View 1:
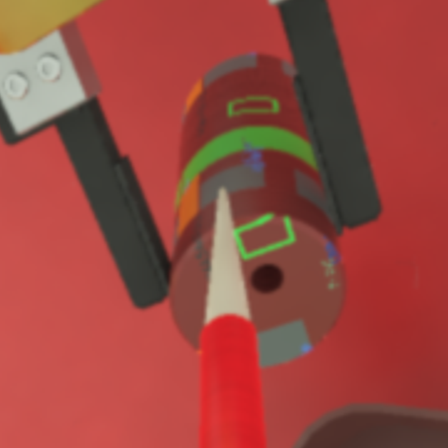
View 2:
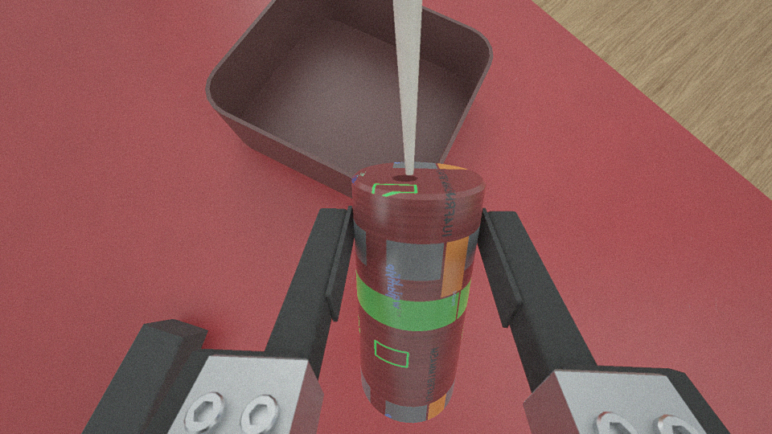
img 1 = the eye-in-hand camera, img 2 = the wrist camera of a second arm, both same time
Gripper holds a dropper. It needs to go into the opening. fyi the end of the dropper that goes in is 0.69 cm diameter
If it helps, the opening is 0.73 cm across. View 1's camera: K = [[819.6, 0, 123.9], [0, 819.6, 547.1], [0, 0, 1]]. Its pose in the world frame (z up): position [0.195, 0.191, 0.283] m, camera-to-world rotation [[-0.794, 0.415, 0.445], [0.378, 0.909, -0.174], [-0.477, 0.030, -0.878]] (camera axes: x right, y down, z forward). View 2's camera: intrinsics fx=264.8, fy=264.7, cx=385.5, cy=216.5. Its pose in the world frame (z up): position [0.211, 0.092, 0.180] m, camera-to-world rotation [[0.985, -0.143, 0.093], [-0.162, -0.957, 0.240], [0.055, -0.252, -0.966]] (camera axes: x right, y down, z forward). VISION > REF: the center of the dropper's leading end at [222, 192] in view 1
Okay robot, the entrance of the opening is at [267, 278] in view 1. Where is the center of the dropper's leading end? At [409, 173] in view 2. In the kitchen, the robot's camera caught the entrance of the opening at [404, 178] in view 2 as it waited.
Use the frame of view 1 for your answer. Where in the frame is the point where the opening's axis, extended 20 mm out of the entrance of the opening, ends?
[270, 335]
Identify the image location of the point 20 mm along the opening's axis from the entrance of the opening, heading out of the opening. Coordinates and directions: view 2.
[407, 101]
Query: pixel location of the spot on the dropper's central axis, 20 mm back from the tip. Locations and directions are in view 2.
[408, 43]
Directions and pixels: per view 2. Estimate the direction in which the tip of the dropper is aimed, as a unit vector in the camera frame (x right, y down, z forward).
[0.05, 0.88, 0.48]
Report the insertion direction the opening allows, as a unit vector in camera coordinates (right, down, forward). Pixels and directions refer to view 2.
[-0.01, 0.92, 0.39]
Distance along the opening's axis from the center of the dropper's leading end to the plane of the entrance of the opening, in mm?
7.7 mm
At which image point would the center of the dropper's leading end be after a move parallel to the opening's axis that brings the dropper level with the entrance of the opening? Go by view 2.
[408, 212]
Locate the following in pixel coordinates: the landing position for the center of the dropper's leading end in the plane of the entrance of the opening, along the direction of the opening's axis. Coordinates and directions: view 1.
[222, 172]
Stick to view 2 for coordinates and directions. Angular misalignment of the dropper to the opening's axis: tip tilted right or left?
right
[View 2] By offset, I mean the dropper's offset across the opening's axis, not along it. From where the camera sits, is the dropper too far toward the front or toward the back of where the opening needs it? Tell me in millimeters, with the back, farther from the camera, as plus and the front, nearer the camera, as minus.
-25.8 mm
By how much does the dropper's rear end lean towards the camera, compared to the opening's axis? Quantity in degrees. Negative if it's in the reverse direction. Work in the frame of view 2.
+6
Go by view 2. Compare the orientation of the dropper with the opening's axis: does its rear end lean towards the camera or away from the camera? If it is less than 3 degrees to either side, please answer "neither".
towards
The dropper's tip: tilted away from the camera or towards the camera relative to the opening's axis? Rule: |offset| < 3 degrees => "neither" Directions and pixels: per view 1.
away
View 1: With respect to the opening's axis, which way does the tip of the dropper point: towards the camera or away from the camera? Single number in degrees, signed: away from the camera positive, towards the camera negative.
+6
